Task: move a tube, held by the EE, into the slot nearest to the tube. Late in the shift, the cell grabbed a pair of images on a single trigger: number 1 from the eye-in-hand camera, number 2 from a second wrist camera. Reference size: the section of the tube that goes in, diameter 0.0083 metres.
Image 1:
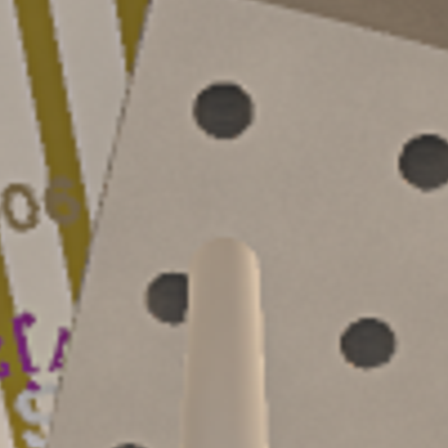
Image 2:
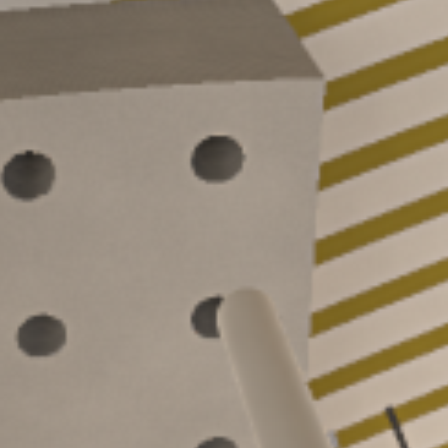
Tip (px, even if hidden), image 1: [223, 266]
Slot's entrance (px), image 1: [223, 111]
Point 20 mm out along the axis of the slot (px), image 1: [223, 154]
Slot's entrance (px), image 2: [217, 159]
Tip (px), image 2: [244, 311]
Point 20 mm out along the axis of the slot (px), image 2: [237, 210]
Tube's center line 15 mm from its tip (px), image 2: [266, 370]
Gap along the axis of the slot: 49 mm
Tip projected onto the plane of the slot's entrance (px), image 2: [194, 167]
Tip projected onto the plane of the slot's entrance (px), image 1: [224, 137]

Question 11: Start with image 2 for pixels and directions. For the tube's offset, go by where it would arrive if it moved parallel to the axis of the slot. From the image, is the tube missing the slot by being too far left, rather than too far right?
Yes

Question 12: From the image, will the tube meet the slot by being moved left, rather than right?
No

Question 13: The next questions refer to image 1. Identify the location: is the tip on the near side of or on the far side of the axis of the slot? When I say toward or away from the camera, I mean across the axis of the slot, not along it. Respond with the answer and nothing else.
Far side

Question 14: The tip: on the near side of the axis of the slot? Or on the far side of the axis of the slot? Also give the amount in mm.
Far side, 4 mm
